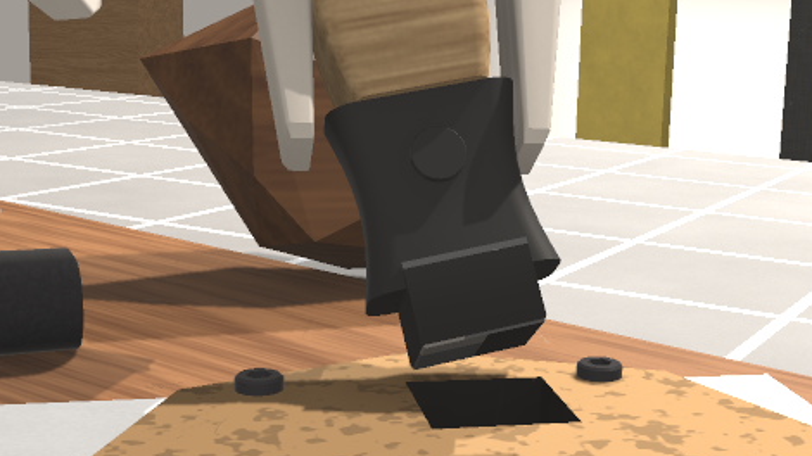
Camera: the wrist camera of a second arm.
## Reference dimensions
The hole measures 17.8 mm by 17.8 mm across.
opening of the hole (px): (490, 401)
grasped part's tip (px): (477, 346)
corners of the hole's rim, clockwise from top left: (405, 382), (541, 376), (582, 422), (431, 429)
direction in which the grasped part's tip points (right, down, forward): [0.25, 0.94, -0.23]
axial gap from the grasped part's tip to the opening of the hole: 0.005 m
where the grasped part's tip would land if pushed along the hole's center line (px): (476, 386)
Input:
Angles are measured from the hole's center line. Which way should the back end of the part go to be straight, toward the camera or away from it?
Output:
Toward the camera, by 25°.
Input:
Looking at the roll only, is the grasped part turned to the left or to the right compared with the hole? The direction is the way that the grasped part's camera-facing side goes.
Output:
left
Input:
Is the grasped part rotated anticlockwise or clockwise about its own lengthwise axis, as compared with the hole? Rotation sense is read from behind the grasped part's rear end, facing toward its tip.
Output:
clockwise
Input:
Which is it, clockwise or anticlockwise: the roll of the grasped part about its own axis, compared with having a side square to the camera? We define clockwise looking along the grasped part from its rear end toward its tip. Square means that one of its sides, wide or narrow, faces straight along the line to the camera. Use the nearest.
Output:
anticlockwise
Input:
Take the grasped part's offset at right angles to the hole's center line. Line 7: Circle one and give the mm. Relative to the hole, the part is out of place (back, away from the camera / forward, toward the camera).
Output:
Back, away from the camera, 6 mm
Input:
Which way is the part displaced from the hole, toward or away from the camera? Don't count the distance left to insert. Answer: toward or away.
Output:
away
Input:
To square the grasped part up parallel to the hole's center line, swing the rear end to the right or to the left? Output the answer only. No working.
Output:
right
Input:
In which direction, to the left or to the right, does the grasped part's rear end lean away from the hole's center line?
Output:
left
